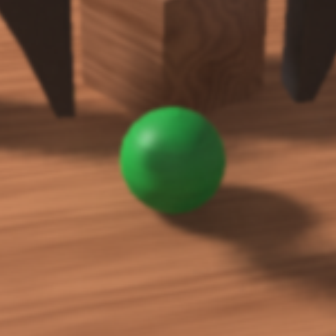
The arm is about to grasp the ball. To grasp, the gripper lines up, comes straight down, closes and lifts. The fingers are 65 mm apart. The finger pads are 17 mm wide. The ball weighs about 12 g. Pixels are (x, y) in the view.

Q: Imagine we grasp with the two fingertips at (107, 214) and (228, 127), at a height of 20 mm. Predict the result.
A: It's held firmly, and lifts cleanly.
